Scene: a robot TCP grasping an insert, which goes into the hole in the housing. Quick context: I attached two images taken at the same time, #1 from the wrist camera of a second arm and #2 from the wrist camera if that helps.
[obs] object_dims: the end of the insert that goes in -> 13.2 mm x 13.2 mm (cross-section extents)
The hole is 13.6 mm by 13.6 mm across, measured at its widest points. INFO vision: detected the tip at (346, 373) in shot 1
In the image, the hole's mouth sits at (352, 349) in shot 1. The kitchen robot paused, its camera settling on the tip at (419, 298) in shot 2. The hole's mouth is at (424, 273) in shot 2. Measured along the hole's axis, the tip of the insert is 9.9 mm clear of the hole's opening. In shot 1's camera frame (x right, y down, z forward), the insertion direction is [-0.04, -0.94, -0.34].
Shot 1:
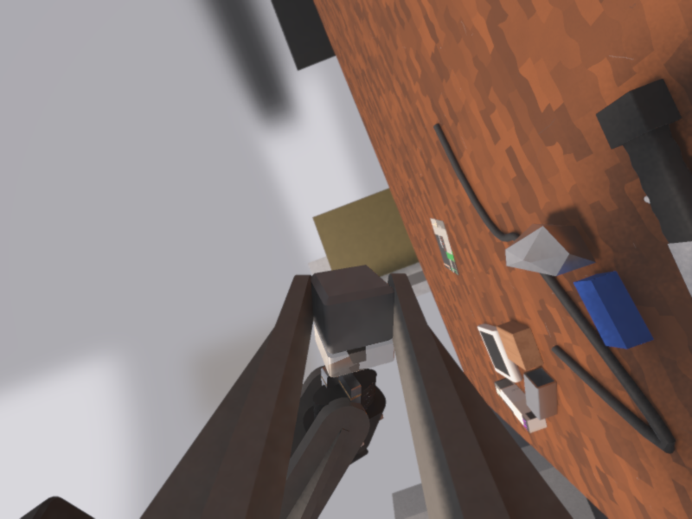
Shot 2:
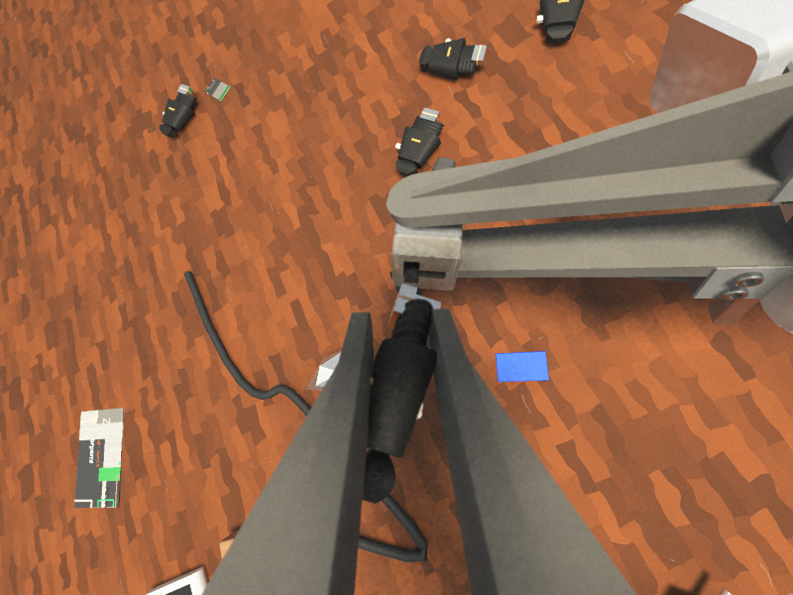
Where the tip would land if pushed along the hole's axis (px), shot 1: (345, 349)
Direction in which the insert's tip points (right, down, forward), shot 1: [0.01, -0.88, -0.48]
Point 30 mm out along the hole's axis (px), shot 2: (417, 365)
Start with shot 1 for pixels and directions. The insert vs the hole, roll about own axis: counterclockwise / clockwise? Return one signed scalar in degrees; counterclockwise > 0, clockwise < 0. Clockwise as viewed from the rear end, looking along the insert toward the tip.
-11
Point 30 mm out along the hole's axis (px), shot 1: (355, 417)
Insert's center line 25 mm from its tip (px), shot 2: (398, 377)
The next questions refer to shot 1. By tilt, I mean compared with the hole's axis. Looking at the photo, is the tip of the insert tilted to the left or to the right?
To the right.
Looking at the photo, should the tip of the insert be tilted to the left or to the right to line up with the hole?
To the left.
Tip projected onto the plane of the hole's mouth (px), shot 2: (421, 270)
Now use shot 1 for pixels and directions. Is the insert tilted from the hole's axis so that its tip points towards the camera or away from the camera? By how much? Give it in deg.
8 deg towards
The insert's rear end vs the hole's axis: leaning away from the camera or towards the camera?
Away
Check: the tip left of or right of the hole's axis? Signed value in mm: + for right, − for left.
-2.5
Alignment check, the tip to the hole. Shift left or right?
Right
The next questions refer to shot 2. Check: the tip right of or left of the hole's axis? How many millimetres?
1.0 mm left
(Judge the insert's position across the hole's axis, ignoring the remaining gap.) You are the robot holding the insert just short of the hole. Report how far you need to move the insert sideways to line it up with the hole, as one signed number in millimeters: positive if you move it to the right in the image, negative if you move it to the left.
+1.0 mm
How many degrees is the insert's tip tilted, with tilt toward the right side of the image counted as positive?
9°
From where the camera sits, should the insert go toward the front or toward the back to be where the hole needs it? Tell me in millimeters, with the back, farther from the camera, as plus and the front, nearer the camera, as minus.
+2.3 mm
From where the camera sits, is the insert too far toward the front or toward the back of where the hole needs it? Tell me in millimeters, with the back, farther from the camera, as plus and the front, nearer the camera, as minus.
-2.3 mm
